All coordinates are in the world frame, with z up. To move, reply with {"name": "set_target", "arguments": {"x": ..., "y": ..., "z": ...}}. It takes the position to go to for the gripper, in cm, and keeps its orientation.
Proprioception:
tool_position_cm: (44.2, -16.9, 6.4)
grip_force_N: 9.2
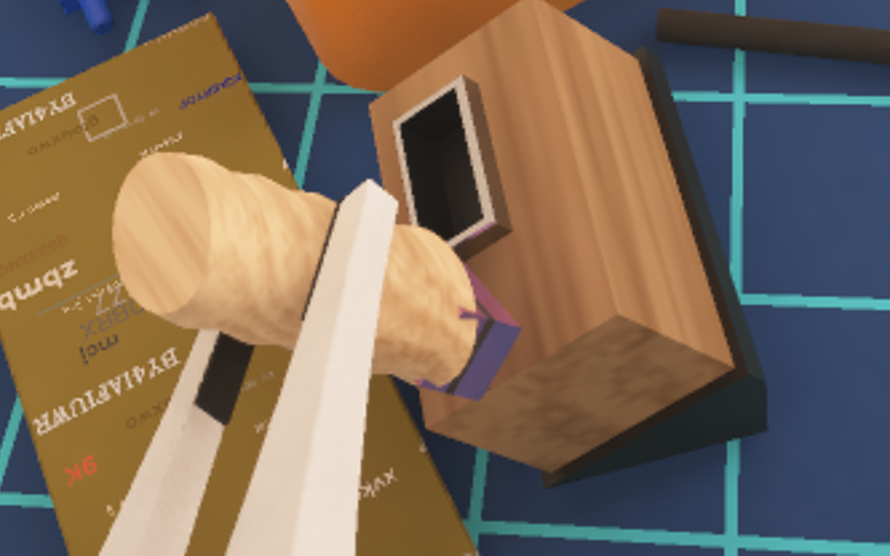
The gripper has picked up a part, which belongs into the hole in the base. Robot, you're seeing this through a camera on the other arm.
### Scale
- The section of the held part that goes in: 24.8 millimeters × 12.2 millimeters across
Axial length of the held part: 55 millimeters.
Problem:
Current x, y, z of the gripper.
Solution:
(44.2, -16.9, 6.4)
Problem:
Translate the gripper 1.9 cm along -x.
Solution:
{"name": "set_target", "arguments": {"x": 42.3, "y": -16.9, "z": 6.4}}
